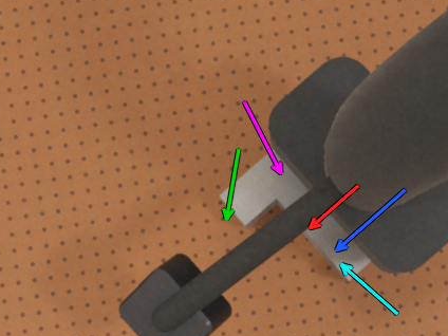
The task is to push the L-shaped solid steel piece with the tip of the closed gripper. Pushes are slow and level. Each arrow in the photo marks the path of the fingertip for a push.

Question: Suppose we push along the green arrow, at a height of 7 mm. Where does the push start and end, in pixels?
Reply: From (238, 150) to (226, 218)

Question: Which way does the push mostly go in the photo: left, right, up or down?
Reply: down

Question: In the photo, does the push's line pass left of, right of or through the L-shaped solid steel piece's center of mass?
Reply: Left of it

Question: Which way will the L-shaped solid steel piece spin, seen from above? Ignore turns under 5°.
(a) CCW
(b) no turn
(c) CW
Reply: a
